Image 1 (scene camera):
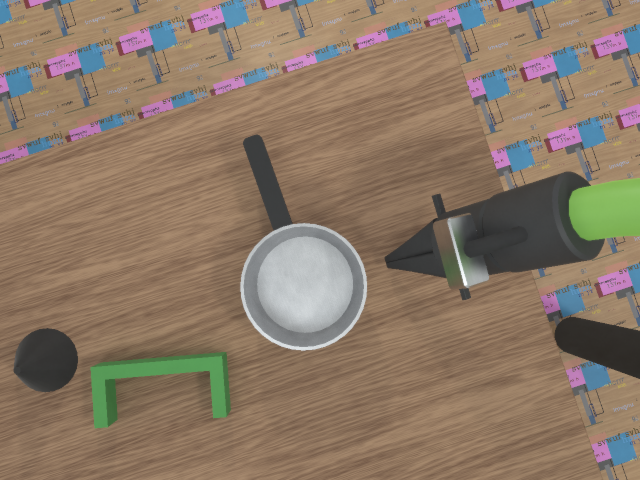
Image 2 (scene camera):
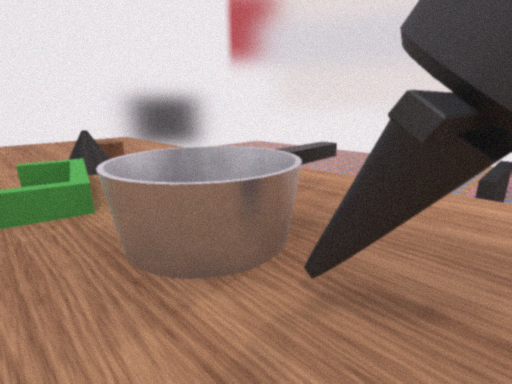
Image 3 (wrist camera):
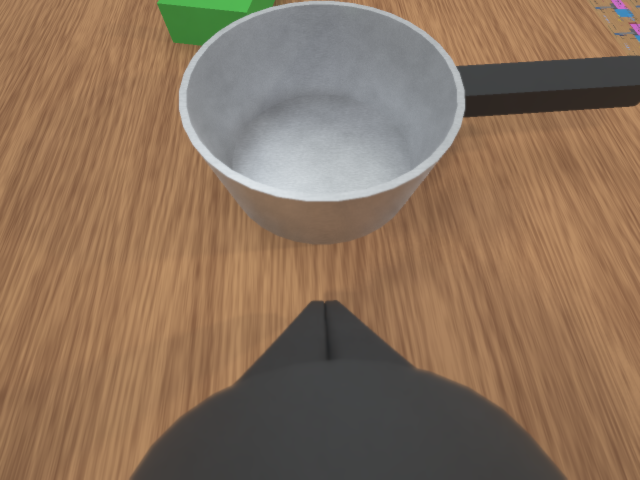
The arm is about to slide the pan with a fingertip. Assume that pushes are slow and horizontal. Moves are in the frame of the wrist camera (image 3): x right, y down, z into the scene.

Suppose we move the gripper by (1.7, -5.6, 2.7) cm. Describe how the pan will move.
It slides, and turns counterclockwise by about 5° (seen from above).
